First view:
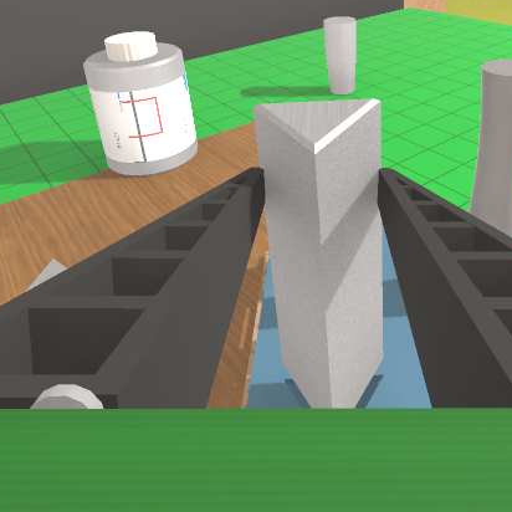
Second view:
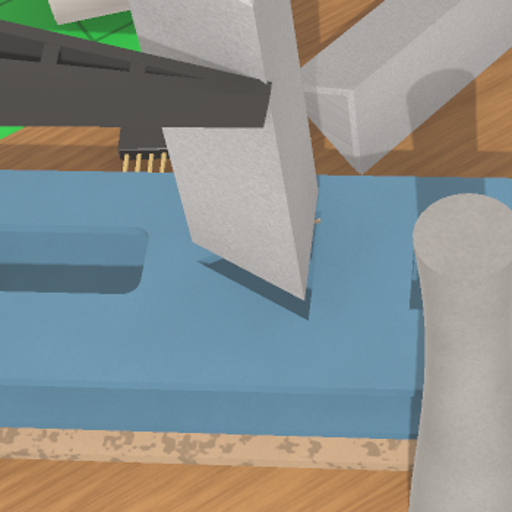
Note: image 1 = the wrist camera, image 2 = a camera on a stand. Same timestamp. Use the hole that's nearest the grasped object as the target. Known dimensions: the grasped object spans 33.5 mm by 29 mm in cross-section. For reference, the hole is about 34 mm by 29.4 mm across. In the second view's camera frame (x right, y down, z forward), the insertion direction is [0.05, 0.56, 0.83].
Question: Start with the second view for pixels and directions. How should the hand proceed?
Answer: It's lined up and straight, so push it straight in.

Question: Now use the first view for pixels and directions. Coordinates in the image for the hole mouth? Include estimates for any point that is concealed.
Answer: (334, 402)

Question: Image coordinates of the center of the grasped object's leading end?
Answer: (333, 388)

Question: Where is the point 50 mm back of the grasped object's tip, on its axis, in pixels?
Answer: (325, 260)

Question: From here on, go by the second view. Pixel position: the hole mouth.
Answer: (275, 262)

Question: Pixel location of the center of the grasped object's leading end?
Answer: (272, 246)

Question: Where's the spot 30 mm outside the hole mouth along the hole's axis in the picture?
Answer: (259, 182)

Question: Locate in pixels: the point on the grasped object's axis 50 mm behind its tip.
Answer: (243, 102)

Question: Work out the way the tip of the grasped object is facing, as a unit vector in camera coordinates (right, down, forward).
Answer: [0.05, 0.56, 0.83]

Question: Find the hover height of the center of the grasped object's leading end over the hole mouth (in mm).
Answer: 6.5 mm

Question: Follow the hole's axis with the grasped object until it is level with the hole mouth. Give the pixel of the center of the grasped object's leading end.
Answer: (275, 262)

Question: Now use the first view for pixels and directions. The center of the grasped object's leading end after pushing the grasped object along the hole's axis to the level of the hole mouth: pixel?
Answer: (334, 402)
